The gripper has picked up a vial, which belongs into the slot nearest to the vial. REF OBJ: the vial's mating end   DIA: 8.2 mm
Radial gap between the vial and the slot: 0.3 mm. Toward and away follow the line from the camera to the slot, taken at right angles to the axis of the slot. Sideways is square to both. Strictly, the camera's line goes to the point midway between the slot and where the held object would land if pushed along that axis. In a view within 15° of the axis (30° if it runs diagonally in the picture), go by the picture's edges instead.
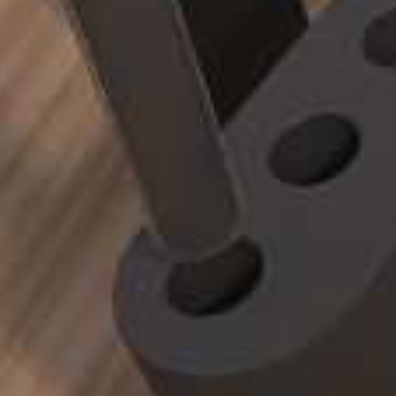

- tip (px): (202, 230)
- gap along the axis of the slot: 7.7 mm
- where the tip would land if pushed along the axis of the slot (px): (223, 272)
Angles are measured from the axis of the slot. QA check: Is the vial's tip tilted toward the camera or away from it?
The tip is tilted 4° toward the camera.
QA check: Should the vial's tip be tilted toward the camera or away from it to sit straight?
The tip should be tilted 4° away from the camera.
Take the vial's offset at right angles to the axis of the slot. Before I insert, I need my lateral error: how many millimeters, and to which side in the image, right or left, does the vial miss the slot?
0.7 mm, right
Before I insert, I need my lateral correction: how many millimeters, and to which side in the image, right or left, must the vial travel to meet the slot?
0.7 mm, left
